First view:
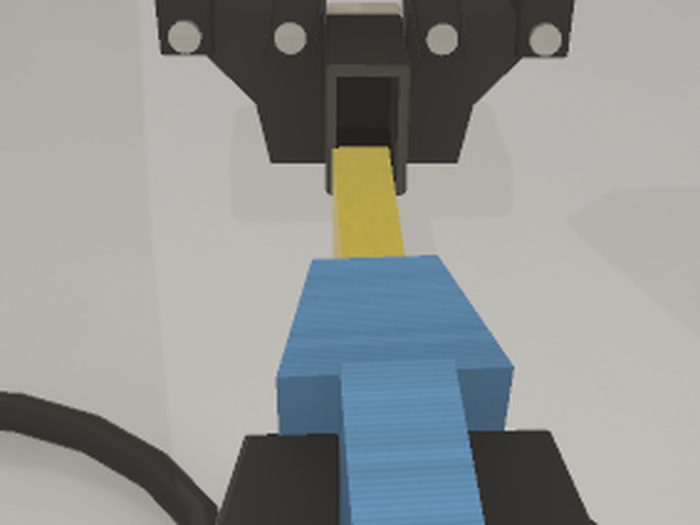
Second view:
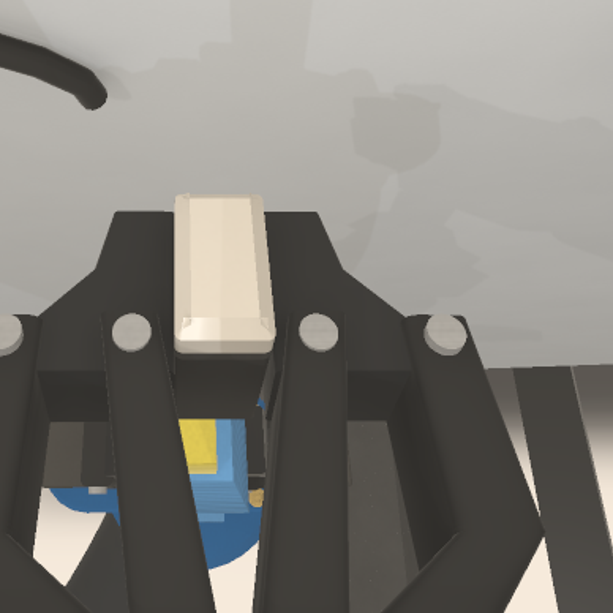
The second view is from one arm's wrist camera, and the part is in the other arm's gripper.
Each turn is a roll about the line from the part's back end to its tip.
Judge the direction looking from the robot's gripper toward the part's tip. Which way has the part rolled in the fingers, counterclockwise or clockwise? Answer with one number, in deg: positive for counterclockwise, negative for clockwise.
0
